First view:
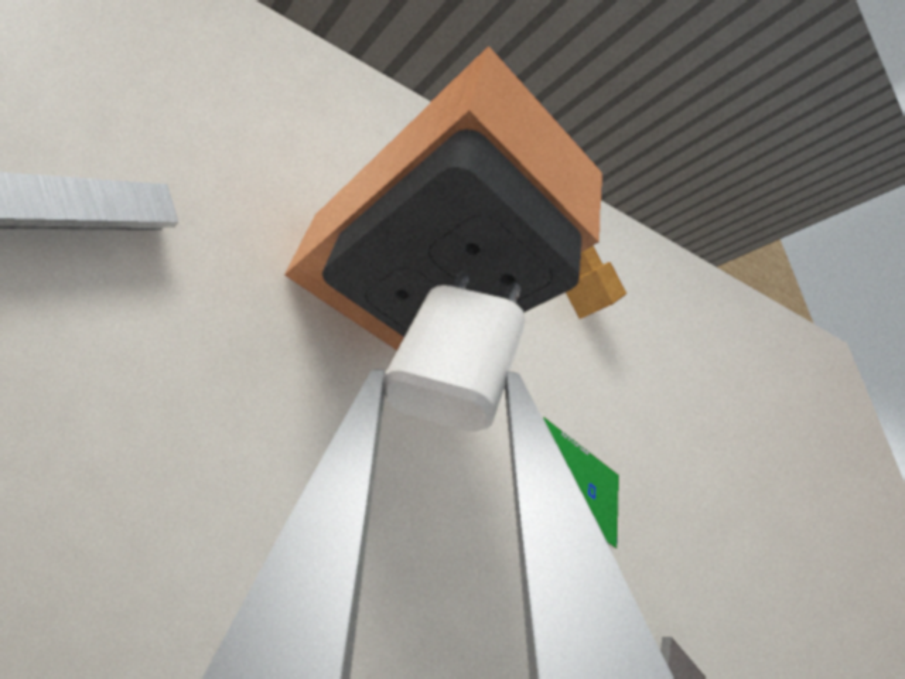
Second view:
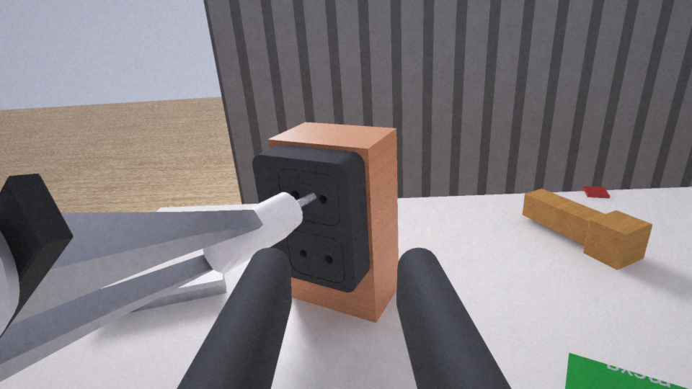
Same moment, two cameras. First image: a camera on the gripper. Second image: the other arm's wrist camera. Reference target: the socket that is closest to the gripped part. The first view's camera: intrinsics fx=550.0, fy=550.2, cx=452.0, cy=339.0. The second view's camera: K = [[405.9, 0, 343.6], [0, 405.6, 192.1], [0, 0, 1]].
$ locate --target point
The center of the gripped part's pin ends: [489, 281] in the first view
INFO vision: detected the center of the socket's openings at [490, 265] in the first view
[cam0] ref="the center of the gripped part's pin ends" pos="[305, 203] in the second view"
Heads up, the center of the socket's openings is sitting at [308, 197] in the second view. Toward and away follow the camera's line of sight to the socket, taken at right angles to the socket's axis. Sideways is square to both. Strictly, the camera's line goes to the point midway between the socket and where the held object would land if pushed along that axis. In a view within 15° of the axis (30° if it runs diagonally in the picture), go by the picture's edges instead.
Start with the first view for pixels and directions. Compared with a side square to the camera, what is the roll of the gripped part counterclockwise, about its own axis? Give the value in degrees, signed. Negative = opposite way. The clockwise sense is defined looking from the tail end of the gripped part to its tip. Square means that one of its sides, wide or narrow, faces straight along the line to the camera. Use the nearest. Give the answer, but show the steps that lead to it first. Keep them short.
Across its tip, its midline runs from [458, 274] to [520, 288]
Square to the camera, that would run from [460, 268] to [518, 294]
So it's rolled about 13° counterclockwise
Answer: +13

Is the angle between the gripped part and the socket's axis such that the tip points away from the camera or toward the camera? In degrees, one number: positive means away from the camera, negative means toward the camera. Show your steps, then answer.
If it were straight, the gripped part would be seen about 47° from end-on
It's seen about 41° from end-on
Its tail end leans 47 - 41 = 6° toward the camera, so its tip points away from the camera
Answer: +6

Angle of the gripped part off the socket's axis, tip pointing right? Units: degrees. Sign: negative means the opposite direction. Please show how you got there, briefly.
Tip at [489, 281]
50 mm back along its center line: [446, 381]
If it were straight, that would be at [466, 398]
The difference has a component of 23.1 px left
At about 3.29 px/mm, that's 23.1 / 3.29 = 7.0 mm
Its tail end leans asin(7.0 / 50) = 8° that way, so its tip points right
Answer: +8

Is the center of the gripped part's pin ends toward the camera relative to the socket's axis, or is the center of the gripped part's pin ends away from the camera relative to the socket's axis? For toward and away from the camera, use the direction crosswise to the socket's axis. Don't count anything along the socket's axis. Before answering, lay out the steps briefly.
The first view: tip at [489, 281], socket at [490, 265]
The second view: tip at [305, 203], socket at [308, 197]
Let g be the gap along the axis, d the offset away from the first view's camera, and s the offset to the right in the first view
s ≈ 0.8 mm
In the first view it looks 5.8 mm out along the axis: 0.71 g + 0.71 d = 5.8
In the second view it looks 2.1 mm across the axis (down is positive): 1.0 d - 0.01 s = 2.1
Solving: g = 6.1 mm, d = 2.1 mm
Answer: Away

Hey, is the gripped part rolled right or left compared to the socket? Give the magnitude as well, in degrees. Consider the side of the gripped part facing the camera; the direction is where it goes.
43 deg left

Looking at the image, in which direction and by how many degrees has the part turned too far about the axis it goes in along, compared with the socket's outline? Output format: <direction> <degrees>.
counterclockwise 43

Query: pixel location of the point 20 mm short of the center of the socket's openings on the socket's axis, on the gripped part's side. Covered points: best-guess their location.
[482, 306]

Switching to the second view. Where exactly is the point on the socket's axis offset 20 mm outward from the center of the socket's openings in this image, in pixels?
[288, 211]

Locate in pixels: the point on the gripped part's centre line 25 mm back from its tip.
[273, 221]

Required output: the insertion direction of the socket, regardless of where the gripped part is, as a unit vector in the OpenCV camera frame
[0.47, -0.39, 0.80]

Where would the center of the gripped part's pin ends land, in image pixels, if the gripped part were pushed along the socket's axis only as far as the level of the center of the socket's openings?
[311, 199]

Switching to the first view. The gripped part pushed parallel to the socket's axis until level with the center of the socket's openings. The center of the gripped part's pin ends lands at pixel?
[491, 269]

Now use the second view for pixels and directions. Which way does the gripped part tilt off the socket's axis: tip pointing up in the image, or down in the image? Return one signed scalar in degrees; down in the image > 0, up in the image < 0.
+7

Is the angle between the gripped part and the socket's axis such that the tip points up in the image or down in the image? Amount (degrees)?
7 deg down
